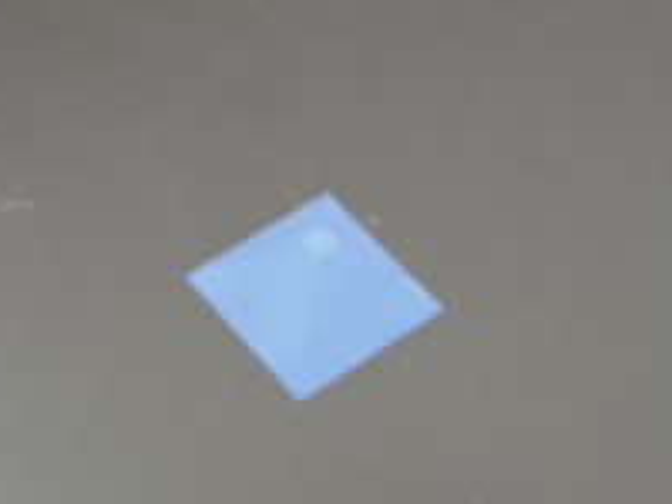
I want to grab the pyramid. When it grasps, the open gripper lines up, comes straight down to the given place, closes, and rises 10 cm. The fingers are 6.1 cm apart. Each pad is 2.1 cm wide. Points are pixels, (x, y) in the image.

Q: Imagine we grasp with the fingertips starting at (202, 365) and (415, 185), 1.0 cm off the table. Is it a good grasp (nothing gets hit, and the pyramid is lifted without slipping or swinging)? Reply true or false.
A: false
